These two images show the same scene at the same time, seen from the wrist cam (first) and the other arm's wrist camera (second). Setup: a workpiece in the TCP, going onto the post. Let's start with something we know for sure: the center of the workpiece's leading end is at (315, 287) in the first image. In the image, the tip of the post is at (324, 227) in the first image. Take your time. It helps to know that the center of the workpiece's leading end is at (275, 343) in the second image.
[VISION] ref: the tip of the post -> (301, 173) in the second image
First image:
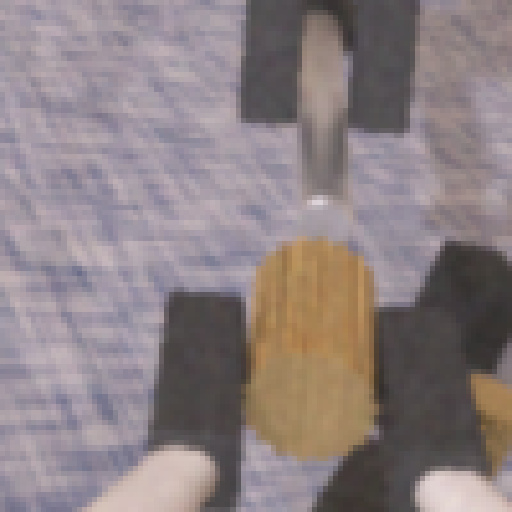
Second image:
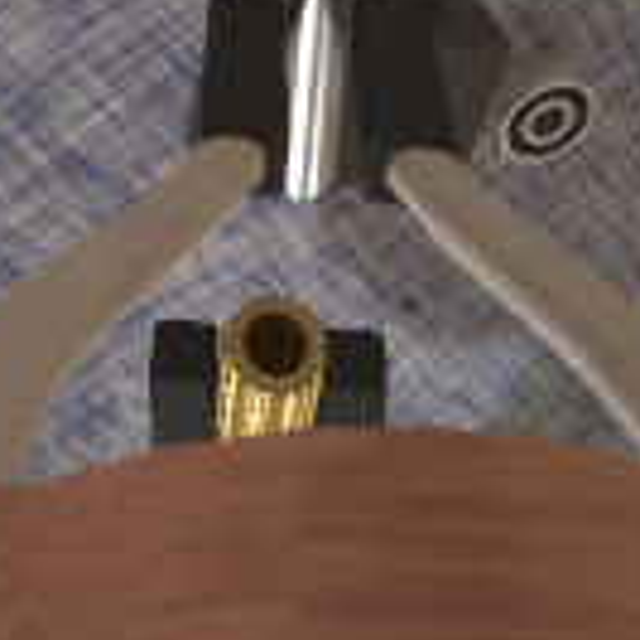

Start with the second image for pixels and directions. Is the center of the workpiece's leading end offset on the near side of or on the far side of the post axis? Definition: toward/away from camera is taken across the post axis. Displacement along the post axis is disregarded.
near side

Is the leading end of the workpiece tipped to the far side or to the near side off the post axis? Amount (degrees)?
near side, 4 degrees
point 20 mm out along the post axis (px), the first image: (327, 316)
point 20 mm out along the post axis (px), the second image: (292, 277)
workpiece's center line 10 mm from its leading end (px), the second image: (268, 385)
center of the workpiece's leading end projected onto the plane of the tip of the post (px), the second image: (285, 217)
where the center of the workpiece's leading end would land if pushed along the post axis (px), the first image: (312, 180)

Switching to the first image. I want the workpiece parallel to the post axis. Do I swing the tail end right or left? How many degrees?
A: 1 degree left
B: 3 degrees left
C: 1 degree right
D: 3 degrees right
D

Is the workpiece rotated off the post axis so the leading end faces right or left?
right
